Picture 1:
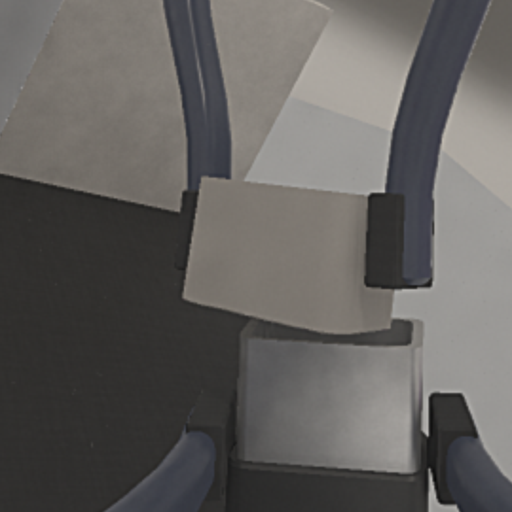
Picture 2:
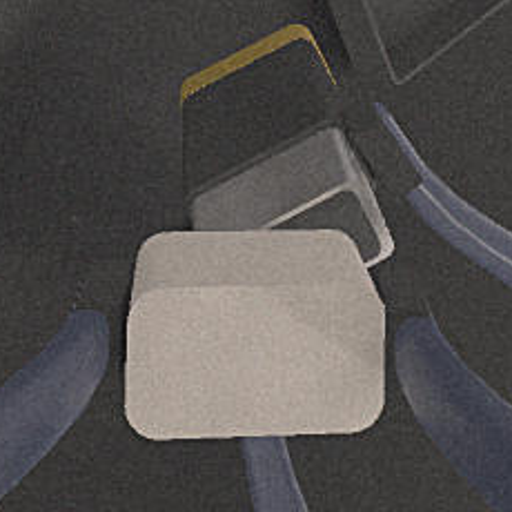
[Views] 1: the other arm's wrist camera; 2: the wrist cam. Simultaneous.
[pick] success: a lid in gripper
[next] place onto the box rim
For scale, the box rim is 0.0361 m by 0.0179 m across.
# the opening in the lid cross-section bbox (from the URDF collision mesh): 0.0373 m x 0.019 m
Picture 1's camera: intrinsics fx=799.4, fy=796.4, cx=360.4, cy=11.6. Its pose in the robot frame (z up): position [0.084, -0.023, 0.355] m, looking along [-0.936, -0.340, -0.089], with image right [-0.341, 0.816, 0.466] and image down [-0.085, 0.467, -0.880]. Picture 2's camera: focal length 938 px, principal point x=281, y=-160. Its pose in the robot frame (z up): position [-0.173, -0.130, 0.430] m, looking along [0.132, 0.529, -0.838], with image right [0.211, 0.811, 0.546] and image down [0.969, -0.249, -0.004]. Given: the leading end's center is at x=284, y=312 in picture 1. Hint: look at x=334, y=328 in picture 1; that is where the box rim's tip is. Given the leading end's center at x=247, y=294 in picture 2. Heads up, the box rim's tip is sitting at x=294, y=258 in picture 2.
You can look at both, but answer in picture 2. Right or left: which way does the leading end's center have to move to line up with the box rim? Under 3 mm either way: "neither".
right
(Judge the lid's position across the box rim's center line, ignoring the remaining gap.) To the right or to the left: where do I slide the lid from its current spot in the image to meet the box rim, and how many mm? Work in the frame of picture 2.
To the right, 9.8 mm
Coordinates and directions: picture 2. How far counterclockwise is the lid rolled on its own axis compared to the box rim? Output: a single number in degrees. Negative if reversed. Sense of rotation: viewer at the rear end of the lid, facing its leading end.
-29
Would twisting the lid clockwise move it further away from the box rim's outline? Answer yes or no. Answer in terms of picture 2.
Yes
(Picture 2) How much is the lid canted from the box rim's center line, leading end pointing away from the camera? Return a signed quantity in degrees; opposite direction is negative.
11
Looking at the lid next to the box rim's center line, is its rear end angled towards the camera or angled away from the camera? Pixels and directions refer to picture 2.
towards
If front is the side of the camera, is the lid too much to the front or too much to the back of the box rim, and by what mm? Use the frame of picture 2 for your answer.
Too much to the back, 3.5 mm.
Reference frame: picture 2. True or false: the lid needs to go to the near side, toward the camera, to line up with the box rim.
True
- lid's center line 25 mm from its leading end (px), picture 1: x=300, y=188
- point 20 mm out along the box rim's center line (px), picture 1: x=337, y=229
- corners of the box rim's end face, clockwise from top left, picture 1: x=257, y=309, x=424, y=319, x=422, y=349, x=236, y=338
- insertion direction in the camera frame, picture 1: [-0.03, 1.00, -0.06]
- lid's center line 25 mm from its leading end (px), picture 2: x=257, y=359
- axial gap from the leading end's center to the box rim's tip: 2.7 mm
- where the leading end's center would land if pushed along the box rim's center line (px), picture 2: x=246, y=285
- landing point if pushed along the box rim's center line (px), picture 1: x=283, y=325
